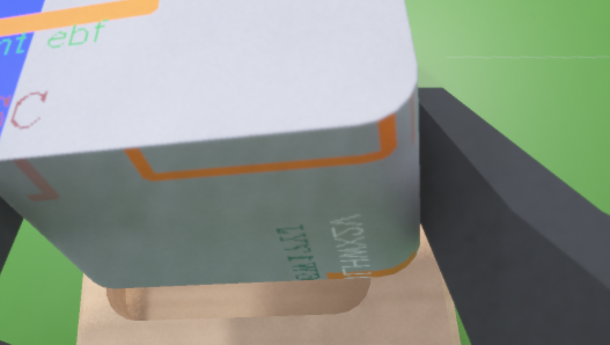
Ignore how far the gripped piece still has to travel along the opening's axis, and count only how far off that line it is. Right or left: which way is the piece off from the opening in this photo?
It's off to the right.

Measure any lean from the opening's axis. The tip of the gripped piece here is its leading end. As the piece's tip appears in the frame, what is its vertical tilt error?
Tip tilted down

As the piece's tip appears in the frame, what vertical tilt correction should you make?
Tip tilted up

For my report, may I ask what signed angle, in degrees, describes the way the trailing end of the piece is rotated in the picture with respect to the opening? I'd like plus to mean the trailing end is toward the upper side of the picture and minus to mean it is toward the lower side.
+12°
